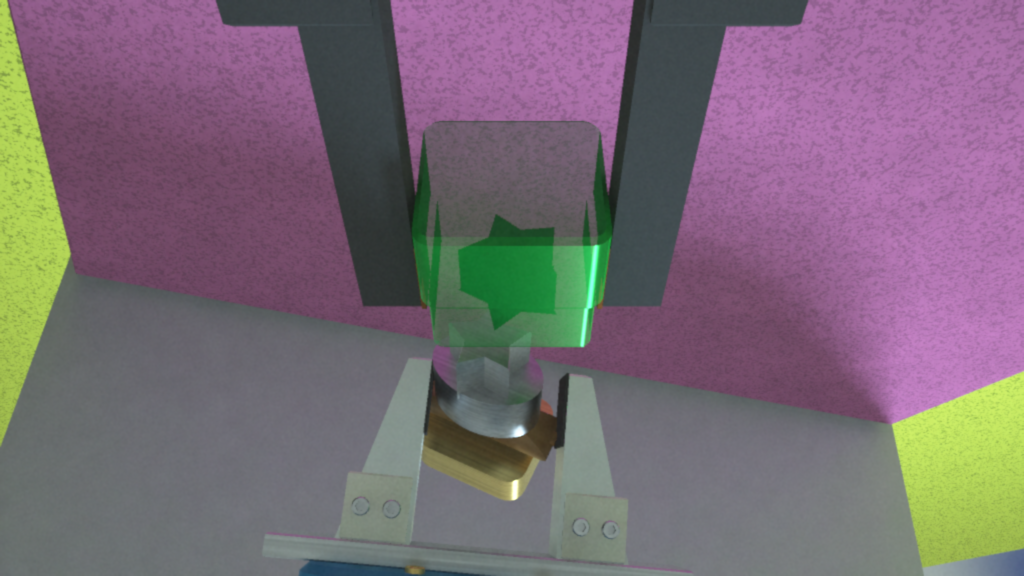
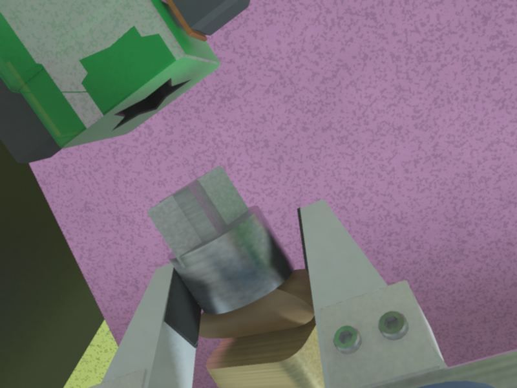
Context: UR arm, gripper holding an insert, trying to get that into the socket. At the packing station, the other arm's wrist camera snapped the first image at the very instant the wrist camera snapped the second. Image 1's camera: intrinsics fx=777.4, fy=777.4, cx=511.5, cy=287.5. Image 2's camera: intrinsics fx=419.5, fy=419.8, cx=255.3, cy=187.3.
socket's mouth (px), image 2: (149, 102)
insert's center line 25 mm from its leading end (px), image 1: (487, 389)
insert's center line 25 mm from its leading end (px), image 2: (234, 268)
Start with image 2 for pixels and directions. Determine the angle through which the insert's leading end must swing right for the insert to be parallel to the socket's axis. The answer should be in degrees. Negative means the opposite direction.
-2
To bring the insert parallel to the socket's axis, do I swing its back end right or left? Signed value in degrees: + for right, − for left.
2
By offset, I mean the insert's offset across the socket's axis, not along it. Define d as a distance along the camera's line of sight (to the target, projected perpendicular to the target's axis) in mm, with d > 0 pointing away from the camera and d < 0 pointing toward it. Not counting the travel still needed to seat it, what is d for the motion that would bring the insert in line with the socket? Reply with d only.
-4
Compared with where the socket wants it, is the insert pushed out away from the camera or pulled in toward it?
Pushed out
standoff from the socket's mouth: 22 mm
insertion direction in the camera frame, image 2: [-0.55, -0.83, -0.10]
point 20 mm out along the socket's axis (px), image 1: (512, 339)
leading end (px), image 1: (488, 337)
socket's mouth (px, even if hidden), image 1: (512, 289)
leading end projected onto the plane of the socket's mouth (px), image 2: (134, 116)
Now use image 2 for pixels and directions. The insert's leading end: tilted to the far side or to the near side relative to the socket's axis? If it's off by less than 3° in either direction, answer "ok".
ok
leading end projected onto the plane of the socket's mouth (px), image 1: (485, 283)
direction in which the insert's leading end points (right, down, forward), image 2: [-0.52, -0.84, -0.12]
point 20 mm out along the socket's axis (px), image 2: (196, 171)
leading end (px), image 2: (182, 187)
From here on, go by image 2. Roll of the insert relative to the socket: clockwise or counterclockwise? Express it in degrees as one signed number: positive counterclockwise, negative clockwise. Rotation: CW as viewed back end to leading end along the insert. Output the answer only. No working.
25
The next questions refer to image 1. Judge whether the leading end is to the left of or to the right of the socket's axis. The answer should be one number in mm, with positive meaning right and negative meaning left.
-6
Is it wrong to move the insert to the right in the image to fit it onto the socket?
No
